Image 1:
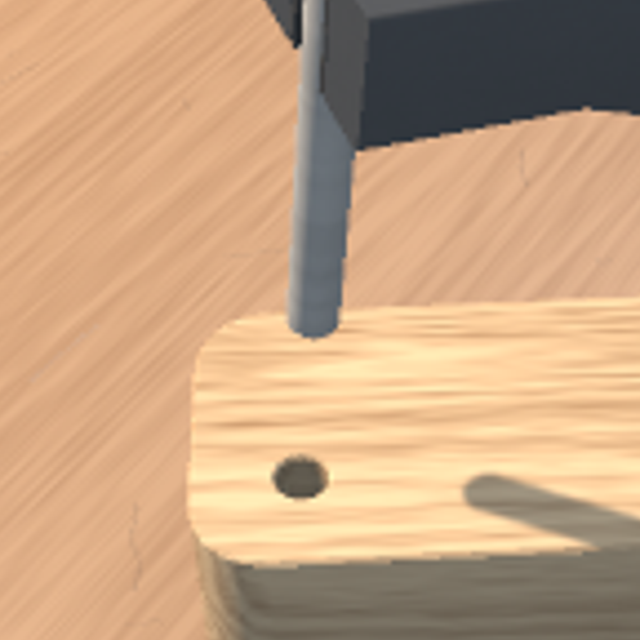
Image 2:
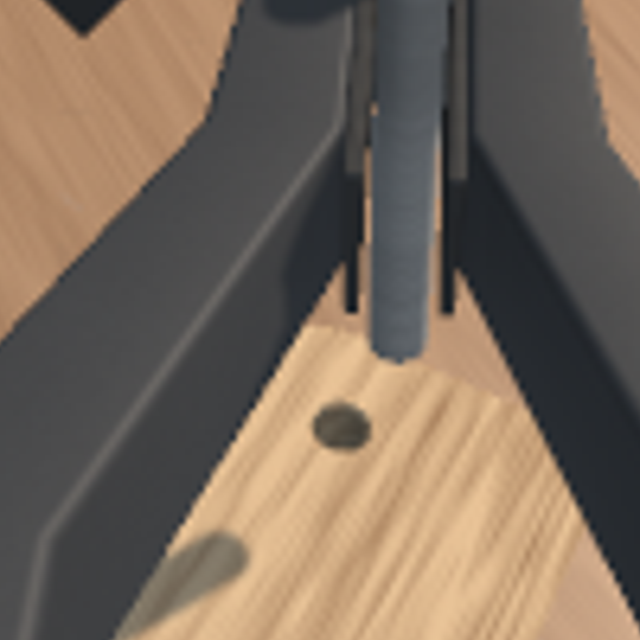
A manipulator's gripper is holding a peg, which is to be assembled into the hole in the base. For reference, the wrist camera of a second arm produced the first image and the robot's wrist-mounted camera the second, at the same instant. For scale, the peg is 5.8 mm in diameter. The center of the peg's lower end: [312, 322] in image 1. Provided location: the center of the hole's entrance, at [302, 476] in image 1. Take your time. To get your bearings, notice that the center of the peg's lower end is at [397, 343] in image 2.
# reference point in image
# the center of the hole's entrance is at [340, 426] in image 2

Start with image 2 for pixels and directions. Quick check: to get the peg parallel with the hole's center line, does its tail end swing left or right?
right
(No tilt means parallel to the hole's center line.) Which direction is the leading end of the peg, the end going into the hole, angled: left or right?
right
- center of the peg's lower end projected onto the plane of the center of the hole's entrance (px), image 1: [320, 450]
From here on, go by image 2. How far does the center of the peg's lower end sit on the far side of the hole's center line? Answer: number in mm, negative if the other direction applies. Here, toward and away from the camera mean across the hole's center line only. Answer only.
-3
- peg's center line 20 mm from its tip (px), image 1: [322, 192]
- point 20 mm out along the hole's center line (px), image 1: [293, 351]
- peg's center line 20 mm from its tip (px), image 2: [402, 212]
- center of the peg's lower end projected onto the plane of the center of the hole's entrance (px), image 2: [365, 456]
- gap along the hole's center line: 20 mm
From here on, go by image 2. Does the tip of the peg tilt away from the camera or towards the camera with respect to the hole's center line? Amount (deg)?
4 degrees away
